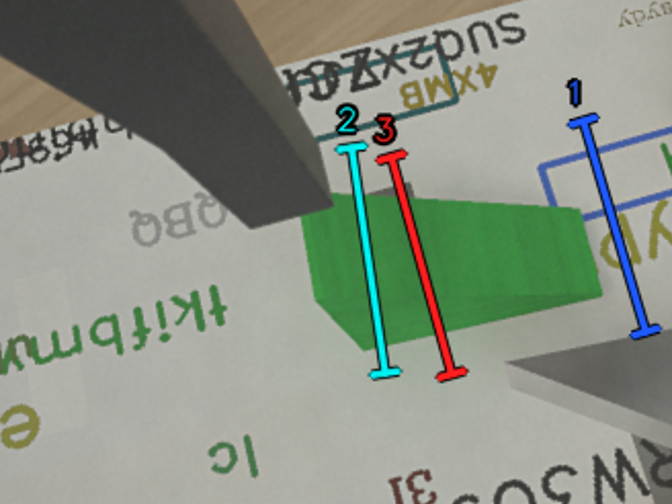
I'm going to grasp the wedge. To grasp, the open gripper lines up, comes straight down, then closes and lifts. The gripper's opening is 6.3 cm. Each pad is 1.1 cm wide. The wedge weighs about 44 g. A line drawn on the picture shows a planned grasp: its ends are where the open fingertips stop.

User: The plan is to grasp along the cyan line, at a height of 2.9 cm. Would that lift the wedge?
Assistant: Yes.
